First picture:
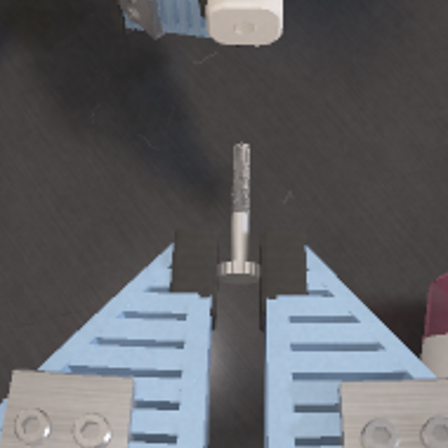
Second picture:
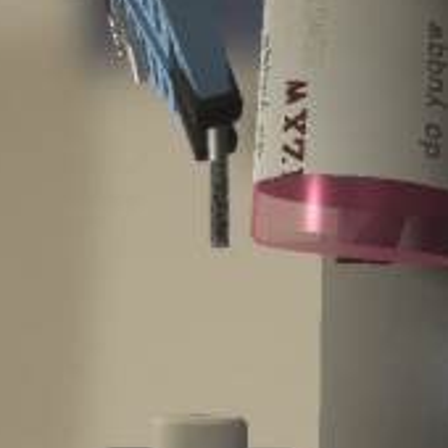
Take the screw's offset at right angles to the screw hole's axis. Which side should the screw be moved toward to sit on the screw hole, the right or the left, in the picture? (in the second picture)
left
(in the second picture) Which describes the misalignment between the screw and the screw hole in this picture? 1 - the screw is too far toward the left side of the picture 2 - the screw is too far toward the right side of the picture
2
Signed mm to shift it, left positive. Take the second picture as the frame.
2 mm
